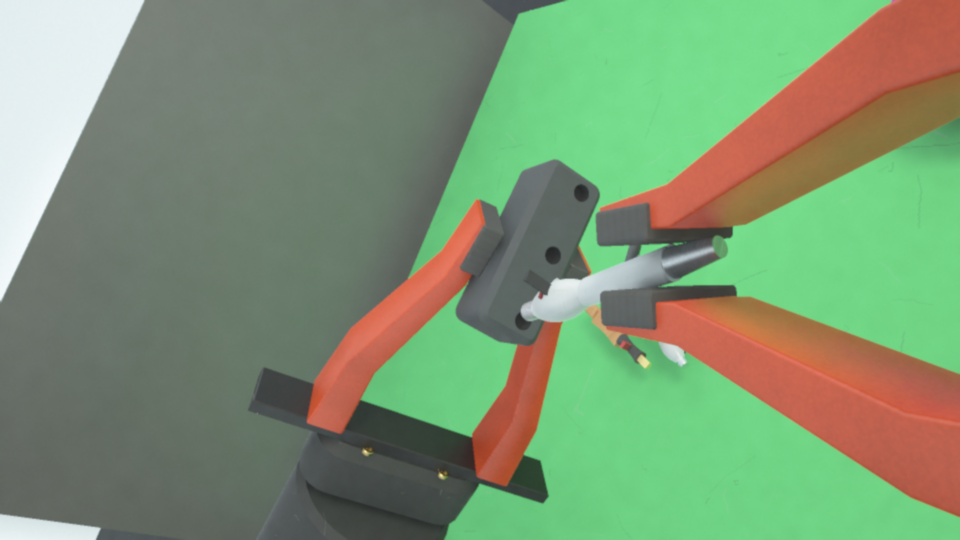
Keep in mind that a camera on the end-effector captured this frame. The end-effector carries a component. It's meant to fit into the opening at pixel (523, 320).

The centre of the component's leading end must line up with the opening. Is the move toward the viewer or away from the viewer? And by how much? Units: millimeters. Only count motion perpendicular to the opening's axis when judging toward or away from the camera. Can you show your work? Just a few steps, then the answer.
Tip at (528, 312), opening at (523, 320)
Gap along the axis ≈ 24.1 mm
Pushed straight in, it lands at (493, 310)
Its miss has a component of 30.2 px toward the viewer
Scale that way ≈ 2.65 px/mm
Offset = 30.2 / 2.65 = 11.4 mm
Final answer: 11.4 mm away
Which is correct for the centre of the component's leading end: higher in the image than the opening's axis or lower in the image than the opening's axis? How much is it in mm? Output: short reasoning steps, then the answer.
Tip at (528, 312), opening at (523, 320)
Gap along the axis ≈ 24.1 mm
Pushed straight in, it lands at (493, 310)
Its miss has a component of 8.6 px toward the top of the picture
Scale that way ≈ 2.98 px/mm
Offset = 8.6 / 2.98 = 2.9 mm
Final answer: 2.9 mm higher
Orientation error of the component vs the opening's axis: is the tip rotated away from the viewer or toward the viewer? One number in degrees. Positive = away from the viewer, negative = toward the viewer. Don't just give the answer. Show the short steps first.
Tip at (528, 312)
50 mm back along its center line: (649, 270)
If it were straight, that would be at (630, 317)
The difference has a component of 21.2 px away from the viewer
At about 3.43 px/mm, that's 21.2 / 3.43 = 6.2 mm
Its back end leans asin(6.2 / 50) = 7° that way, so its tip points toward the viewer
Final answer: -7
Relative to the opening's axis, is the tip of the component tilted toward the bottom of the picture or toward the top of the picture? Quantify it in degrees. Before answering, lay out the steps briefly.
Tip at (528, 312)
50 mm back along its center line: (649, 270)
If it were straight, that would be at (630, 317)
The difference has a component of 48.6 px toward the top of the picture
At about 4.2 px/mm, that's 48.6 / 4.2 = 11.6 mm
Its back end leans asin(11.6 / 50) = 13° that way, so its tip points toward the bottom of the picture
Final answer: 13 degrees down
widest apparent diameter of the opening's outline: 19 px
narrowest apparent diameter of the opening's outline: 17 px
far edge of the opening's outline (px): (531, 321)
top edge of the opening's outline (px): (523, 311)
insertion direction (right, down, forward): [-0.42, 0.04, 0.91]
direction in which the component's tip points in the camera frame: [-0.53, 0.25, 0.81]
